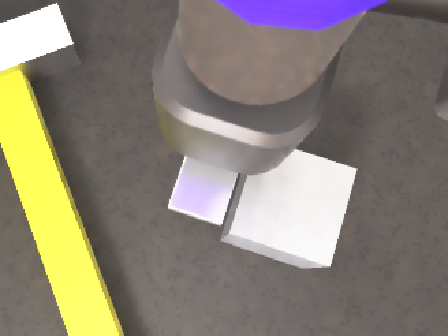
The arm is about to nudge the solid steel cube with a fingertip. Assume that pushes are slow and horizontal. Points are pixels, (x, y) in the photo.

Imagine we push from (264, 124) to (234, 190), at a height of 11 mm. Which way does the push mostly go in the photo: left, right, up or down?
down

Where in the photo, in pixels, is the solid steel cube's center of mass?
(282, 207)

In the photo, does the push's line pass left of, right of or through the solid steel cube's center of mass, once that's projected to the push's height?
Left of it

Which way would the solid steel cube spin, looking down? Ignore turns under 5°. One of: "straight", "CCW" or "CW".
CCW
